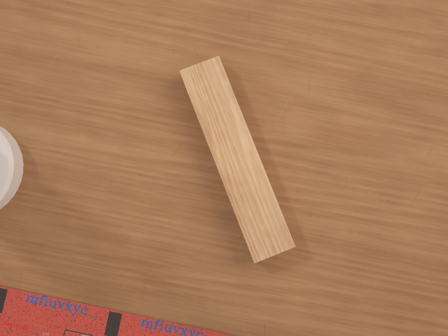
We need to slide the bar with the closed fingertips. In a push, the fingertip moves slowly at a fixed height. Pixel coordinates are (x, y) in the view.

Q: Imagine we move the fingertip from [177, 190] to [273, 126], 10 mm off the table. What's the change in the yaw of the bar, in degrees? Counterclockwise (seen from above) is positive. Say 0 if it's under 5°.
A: -32
